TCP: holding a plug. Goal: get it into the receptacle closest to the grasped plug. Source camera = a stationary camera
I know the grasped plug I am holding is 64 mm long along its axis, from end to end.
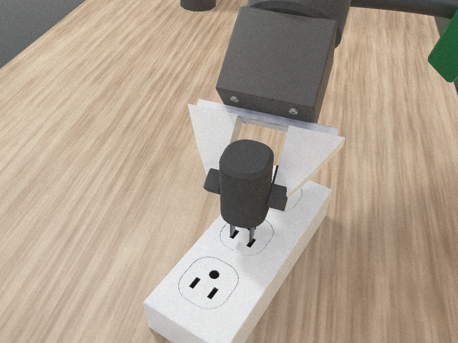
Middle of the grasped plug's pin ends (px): [244, 229]
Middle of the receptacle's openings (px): [246, 233]
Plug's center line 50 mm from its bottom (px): [246, 173]
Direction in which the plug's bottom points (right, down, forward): [0.01, 0.71, 0.70]
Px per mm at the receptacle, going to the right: 1.5
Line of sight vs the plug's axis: 38°
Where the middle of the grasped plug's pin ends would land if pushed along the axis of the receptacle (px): [244, 236]
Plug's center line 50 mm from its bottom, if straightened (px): [248, 171]
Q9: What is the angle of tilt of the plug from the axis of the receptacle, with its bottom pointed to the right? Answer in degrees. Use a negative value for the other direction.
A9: +1
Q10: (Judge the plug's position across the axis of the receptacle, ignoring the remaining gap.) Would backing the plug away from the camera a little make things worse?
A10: No
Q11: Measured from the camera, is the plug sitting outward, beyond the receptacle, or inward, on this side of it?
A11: Inward
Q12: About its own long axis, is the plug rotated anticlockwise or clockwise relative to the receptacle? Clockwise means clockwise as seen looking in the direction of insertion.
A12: Anticlockwise
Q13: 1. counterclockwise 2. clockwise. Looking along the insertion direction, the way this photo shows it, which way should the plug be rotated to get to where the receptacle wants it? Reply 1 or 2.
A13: 2
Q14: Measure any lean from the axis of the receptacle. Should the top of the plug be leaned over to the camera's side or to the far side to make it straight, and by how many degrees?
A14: To the far side, 2 degrees.
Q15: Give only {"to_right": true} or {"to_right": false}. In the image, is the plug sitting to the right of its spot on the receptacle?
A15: {"to_right": false}
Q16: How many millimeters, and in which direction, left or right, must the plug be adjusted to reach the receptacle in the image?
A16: 2 mm, right
